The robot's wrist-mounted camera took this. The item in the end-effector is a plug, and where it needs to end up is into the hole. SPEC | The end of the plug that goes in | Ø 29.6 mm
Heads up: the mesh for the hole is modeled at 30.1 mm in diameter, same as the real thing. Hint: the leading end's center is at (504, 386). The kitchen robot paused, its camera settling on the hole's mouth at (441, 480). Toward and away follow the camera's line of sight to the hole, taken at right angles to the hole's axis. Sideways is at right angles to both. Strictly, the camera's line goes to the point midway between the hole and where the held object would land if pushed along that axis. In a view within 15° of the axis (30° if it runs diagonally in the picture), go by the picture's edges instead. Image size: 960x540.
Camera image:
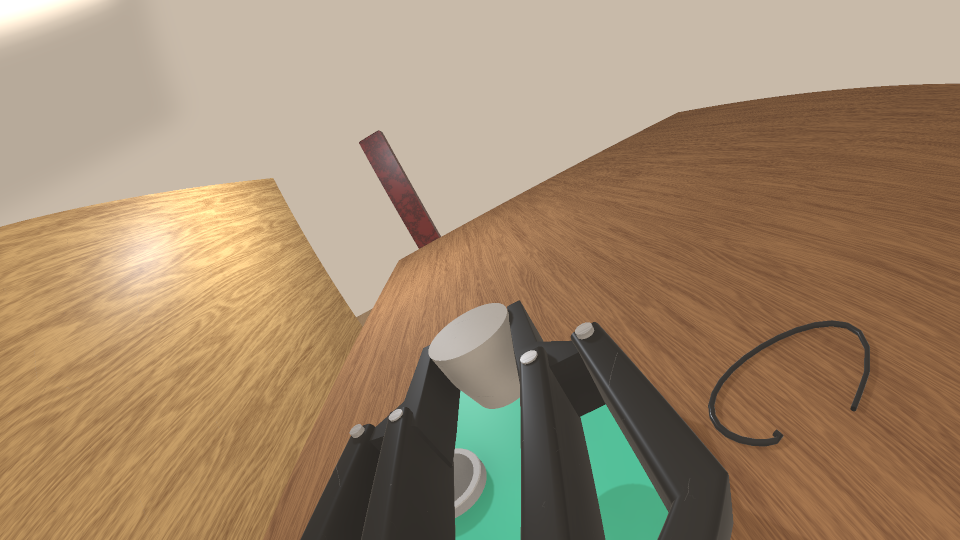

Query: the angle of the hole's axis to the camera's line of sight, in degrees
50
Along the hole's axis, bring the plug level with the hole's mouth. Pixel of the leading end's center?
(530, 425)
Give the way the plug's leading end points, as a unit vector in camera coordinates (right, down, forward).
[0.49, 0.84, 0.23]
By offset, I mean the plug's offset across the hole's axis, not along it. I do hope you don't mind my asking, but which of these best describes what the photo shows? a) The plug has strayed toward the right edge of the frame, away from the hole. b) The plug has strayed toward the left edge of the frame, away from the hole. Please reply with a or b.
a
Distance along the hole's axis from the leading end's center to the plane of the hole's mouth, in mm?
23.4 mm
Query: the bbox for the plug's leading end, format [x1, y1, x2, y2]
[478, 366, 532, 408]
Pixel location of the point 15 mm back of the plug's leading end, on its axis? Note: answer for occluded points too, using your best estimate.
(485, 357)
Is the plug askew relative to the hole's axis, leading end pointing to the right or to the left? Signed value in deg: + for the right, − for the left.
1
